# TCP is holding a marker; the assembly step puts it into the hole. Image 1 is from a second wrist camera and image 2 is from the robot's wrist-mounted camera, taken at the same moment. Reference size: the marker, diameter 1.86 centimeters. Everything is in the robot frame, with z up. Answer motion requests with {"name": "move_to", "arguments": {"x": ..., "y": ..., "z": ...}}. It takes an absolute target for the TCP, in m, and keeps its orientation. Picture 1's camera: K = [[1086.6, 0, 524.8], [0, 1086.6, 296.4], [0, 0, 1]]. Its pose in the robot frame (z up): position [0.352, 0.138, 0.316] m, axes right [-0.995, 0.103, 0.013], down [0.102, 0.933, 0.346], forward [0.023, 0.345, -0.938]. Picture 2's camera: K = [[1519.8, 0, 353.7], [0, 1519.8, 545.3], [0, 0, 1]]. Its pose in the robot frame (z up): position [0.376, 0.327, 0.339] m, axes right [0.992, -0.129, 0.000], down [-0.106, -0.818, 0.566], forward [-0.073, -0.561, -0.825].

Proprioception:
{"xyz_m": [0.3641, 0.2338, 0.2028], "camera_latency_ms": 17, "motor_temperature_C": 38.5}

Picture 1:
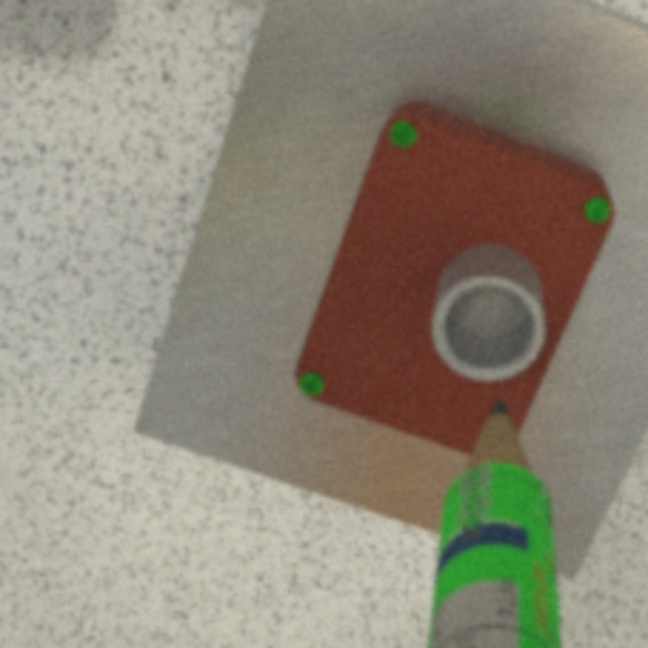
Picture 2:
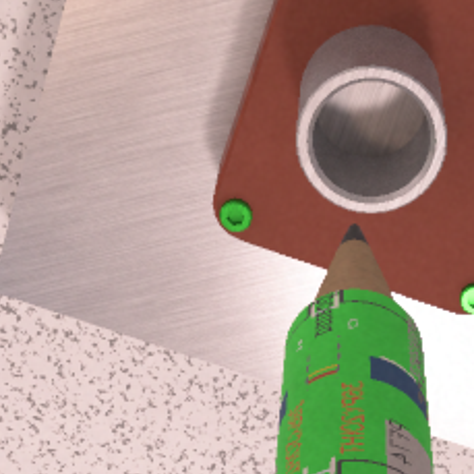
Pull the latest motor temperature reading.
38.5 C
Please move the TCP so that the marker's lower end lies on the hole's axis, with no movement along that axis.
{"name": "move_to", "arguments": {"x": 0.3671, "y": 0.2334, "z": 0.2028}}
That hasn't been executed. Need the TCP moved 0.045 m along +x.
{"name": "move_to", "arguments": {"x": 0.4091, "y": 0.2338, "z": 0.2028}}
